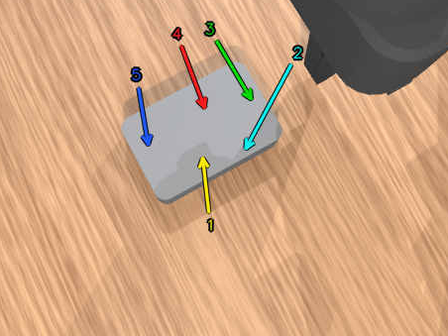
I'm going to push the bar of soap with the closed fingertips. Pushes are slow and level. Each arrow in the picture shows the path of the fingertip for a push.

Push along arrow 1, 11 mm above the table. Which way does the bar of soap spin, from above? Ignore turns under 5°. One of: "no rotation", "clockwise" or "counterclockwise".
no rotation
